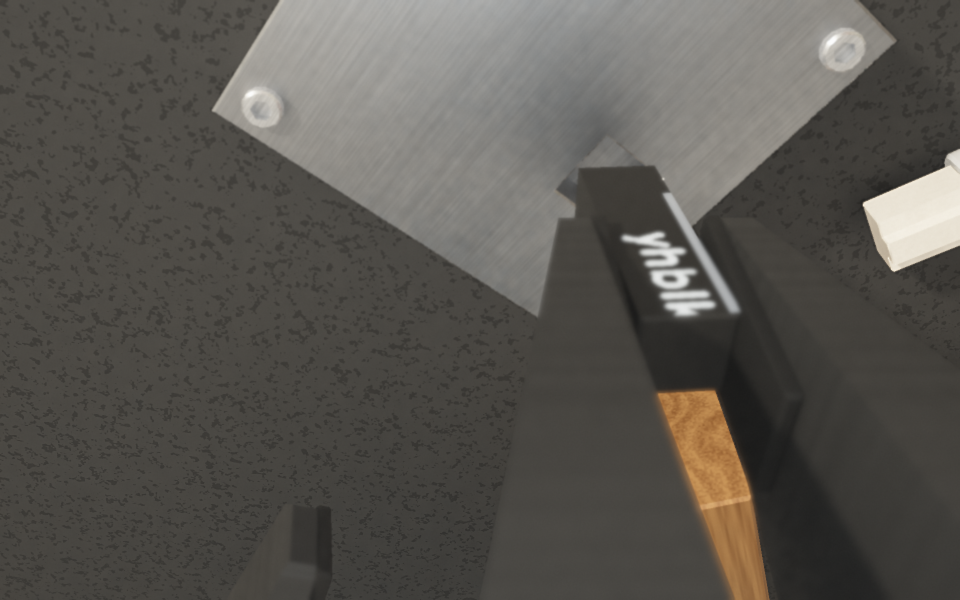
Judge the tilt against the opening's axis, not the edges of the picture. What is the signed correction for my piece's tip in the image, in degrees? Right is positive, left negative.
4.4°
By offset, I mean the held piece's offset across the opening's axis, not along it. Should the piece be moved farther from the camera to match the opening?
Yes
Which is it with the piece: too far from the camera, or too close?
Too close to the camera, 1.4 mm.
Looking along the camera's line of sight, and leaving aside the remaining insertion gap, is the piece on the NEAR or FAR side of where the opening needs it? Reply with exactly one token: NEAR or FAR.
NEAR
